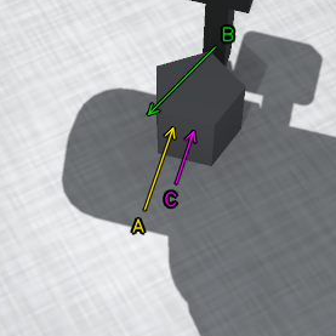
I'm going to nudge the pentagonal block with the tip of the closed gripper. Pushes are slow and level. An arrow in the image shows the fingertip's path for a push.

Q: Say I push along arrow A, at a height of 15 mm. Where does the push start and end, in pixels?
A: From [144, 209] to [173, 128]

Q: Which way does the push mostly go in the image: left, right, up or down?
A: up

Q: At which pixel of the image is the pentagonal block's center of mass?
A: [195, 109]

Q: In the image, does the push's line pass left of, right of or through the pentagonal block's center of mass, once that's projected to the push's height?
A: Left of it

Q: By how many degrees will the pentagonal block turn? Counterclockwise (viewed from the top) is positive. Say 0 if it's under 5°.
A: -6
